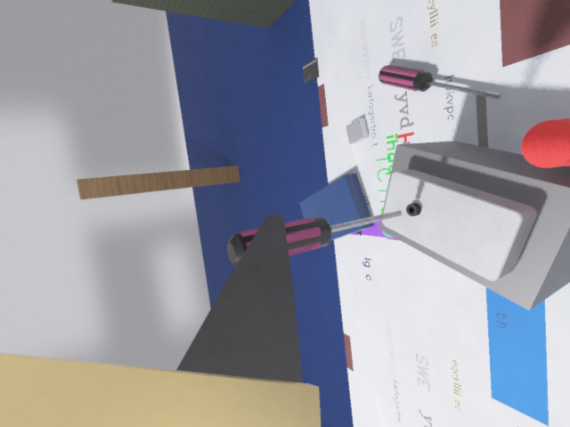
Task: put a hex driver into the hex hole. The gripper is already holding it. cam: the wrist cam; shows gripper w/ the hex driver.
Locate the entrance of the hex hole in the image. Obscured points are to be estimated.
x=411, y=210
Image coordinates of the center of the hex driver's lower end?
x=399, y=213
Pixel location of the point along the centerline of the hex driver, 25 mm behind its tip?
x=372, y=219
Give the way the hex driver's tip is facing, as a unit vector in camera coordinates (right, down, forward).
[0.85, -0.16, 0.50]
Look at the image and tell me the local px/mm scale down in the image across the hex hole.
1.5
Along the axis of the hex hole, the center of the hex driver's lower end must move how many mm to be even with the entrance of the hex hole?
10 mm
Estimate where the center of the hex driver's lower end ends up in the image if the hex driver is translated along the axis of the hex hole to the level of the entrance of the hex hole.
x=410, y=210
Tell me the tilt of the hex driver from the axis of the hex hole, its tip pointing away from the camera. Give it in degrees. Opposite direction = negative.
0.0
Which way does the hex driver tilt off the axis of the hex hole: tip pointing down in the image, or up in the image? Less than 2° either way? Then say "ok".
ok
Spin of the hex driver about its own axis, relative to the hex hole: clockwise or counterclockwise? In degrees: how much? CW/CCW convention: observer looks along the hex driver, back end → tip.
Hard to tell from this view: probably between 42.0° clockwise and 6.0° counterclockwise. A closer look or another angle would help.
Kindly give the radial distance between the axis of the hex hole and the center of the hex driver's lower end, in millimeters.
1
